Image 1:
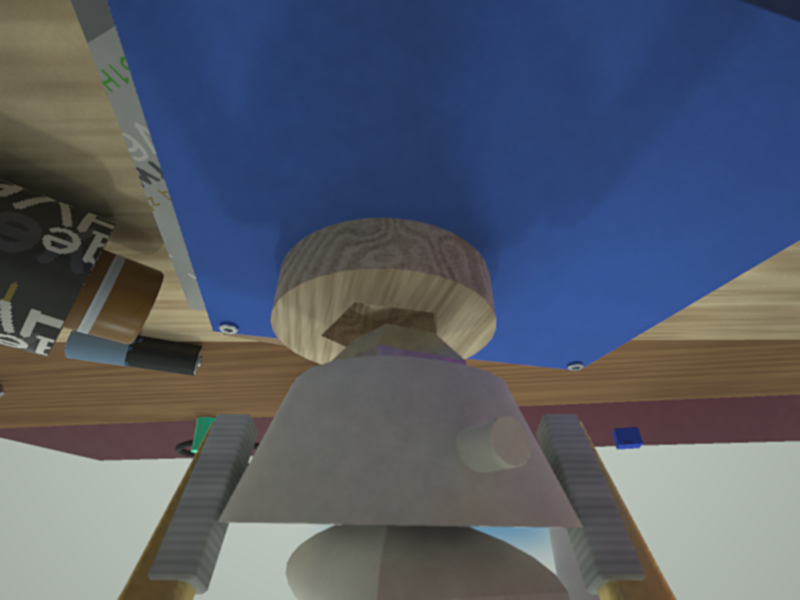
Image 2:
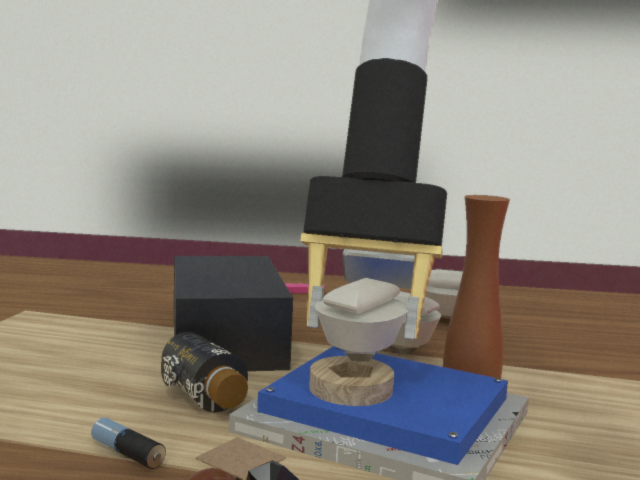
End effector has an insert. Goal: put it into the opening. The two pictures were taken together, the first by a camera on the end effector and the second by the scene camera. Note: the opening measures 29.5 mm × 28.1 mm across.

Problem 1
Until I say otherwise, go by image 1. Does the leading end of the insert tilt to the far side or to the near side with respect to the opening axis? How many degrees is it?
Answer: Near side, 2°
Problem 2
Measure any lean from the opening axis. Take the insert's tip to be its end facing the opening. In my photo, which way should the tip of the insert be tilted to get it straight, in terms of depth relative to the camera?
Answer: Away from the camera
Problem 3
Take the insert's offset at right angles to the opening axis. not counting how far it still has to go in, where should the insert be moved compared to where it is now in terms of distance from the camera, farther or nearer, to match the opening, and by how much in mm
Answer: farther, 8.5 mm
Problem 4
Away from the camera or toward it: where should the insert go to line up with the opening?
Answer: Away from it
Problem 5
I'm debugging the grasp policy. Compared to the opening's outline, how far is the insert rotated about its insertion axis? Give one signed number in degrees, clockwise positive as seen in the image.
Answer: 10°
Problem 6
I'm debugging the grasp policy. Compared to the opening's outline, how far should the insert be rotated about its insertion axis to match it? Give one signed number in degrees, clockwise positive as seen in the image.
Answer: -10°
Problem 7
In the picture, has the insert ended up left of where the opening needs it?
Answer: No
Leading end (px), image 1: [396, 341]
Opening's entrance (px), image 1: [384, 333]
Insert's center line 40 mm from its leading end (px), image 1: [393, 571]
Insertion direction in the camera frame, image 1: [0.00, -0.84, 0.55]
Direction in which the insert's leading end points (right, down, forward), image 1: [0.01, -0.86, 0.51]
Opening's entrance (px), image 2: [352, 370]
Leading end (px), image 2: [359, 357]
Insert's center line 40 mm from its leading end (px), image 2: [362, 297]
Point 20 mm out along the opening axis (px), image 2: [353, 339]
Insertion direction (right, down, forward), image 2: [-0.05, 0.98, 0.19]
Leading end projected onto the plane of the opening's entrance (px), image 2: [359, 366]
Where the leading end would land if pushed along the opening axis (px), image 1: [396, 316]
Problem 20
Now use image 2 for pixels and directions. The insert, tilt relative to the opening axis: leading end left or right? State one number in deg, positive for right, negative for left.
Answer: +1
